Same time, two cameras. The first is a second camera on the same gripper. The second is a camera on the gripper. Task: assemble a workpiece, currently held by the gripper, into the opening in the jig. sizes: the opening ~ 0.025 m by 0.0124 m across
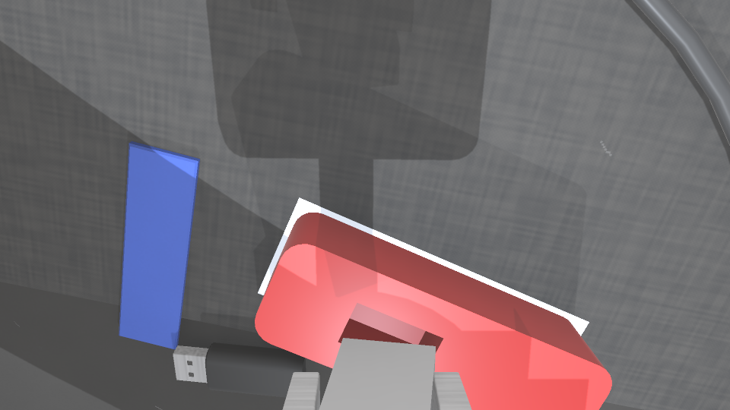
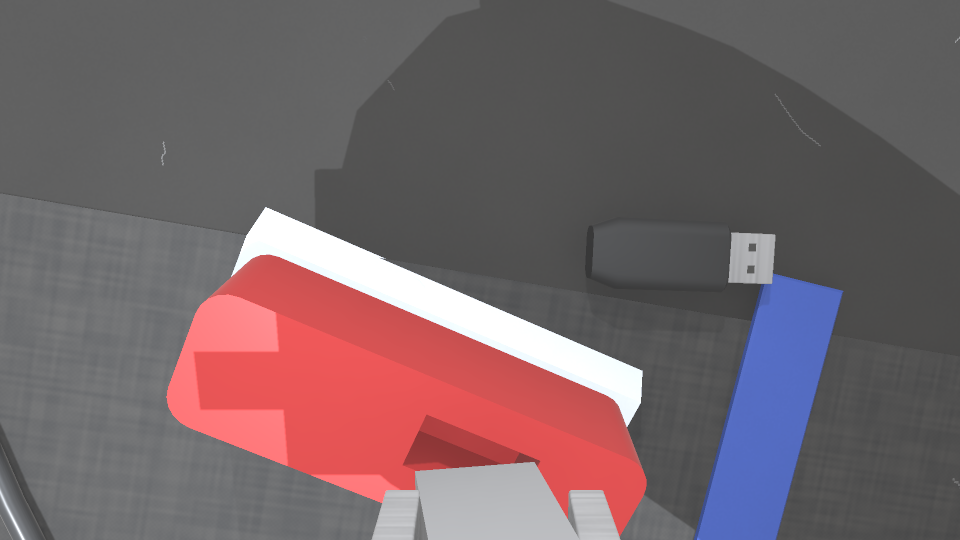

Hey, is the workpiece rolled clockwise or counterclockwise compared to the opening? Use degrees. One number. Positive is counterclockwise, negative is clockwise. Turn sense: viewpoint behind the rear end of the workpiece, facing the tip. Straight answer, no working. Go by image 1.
24
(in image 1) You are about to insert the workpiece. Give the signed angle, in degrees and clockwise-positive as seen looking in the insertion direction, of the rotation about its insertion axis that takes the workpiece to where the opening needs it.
+24°
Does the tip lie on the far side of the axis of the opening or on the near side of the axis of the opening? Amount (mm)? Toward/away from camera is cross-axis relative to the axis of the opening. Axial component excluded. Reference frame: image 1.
0 mm
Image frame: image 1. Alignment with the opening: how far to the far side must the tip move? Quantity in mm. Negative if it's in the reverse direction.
0
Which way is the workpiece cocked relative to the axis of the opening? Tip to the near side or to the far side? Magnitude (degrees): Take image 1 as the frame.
6 deg to the near side
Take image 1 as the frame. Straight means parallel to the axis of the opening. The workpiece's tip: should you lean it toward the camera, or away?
away
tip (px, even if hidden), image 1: [389, 357]
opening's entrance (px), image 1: [390, 340]
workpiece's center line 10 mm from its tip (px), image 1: [383, 384]
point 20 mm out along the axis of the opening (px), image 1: [394, 382]
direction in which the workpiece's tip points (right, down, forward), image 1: [0.16, -0.38, 0.91]
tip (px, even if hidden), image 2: [475, 490]
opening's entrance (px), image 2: [471, 463]
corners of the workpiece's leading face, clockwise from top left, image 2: [417, 472], [531, 463], [531, 508], [418, 518]
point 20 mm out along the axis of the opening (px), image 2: [469, 522]
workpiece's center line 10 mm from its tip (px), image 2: [484, 515]
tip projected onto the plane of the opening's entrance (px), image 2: [475, 464]
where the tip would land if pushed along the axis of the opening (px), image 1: [387, 339]
